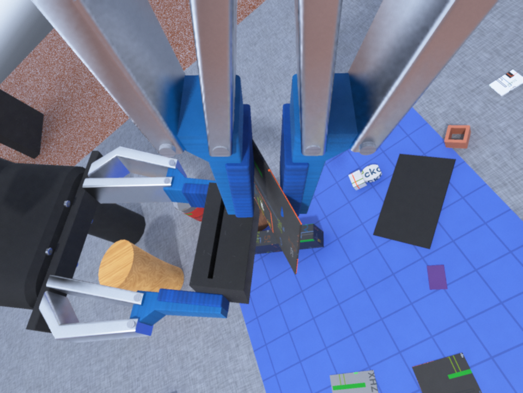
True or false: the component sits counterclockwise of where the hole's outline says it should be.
True.
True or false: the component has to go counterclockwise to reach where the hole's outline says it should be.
False.
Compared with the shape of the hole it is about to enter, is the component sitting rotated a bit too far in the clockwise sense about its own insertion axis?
No
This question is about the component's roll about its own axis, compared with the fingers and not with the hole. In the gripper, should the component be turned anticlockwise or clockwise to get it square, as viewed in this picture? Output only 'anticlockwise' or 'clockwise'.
clockwise
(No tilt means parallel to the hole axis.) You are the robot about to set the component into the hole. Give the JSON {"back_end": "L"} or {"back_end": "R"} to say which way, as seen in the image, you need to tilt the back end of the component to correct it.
{"back_end": "R"}
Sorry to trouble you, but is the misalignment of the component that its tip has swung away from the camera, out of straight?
Yes
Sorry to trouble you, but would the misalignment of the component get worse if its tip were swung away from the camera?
Yes
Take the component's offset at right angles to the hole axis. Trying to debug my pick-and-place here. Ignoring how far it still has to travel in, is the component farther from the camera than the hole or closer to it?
Closer
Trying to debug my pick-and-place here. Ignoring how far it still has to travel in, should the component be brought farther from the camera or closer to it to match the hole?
Farther
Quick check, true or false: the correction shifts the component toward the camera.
False
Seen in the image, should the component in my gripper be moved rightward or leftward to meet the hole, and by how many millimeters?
Leftward, 32 mm
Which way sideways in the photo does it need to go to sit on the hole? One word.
left
